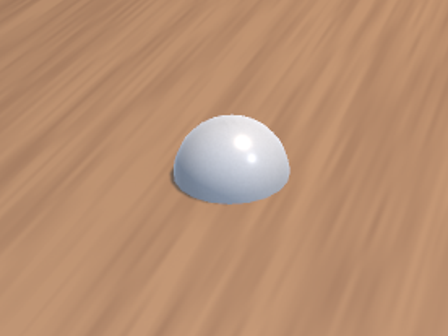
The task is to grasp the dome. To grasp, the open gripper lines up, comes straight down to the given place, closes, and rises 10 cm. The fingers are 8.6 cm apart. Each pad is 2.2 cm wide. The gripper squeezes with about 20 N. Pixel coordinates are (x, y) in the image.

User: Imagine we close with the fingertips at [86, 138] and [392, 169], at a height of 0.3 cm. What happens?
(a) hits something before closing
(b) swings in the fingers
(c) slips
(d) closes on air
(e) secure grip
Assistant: e
